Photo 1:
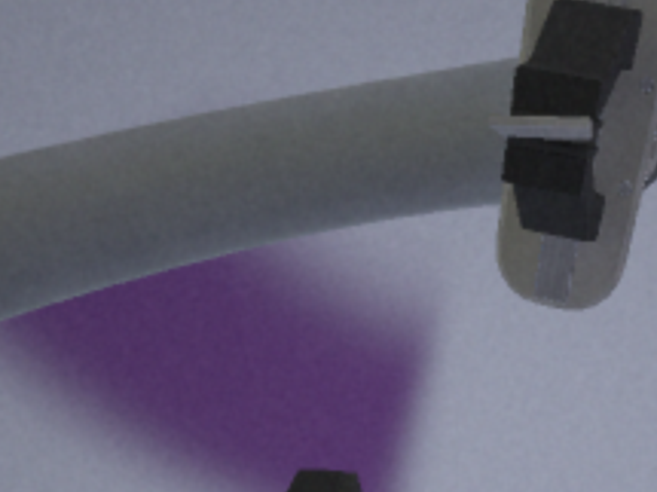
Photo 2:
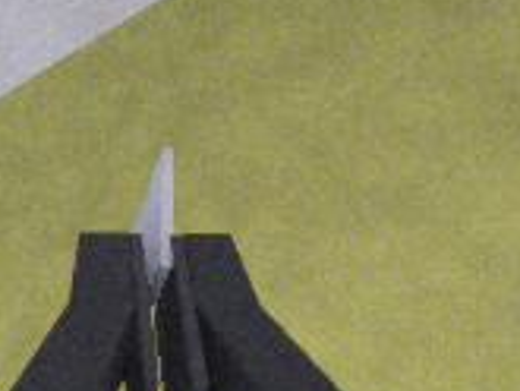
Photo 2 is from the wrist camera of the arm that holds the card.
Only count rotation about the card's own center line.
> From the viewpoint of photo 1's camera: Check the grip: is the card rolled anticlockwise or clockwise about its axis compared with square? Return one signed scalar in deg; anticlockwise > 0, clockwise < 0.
8
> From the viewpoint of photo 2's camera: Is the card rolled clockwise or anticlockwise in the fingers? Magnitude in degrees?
8 degrees clockwise
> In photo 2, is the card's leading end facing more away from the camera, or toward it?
Away
